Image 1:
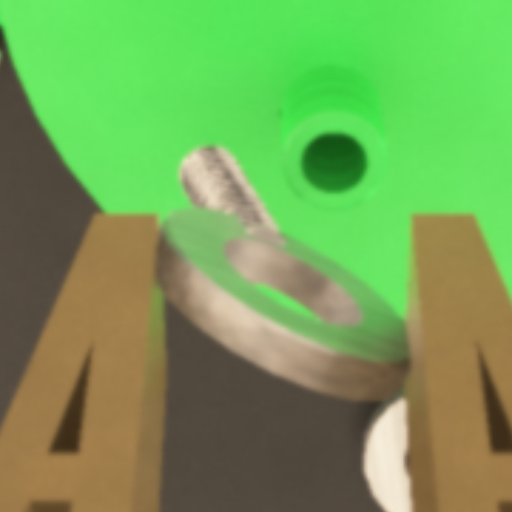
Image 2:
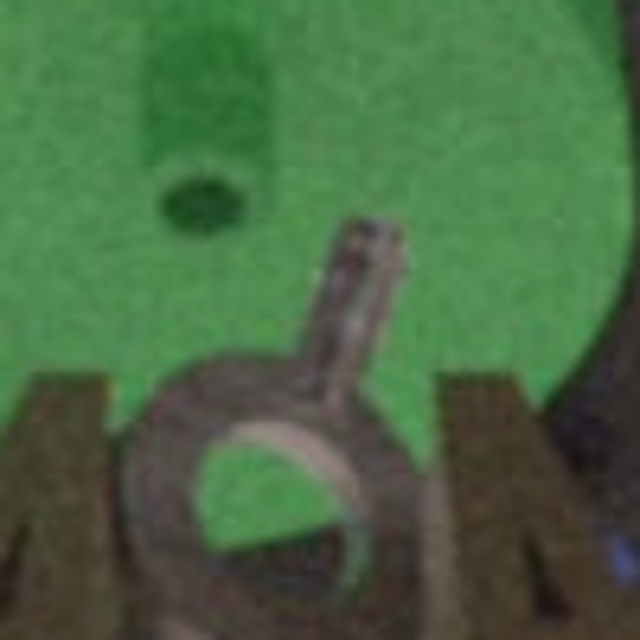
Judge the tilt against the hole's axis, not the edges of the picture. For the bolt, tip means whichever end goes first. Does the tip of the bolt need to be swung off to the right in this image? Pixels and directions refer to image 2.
No.
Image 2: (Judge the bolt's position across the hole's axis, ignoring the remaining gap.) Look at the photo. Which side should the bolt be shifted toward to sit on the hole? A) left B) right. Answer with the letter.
A
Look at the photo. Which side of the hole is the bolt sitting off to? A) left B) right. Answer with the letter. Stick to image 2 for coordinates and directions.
B
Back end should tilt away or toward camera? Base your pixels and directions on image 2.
away
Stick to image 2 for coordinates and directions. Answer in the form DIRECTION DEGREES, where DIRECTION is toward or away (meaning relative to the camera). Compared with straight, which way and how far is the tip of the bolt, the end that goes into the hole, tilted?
away 2
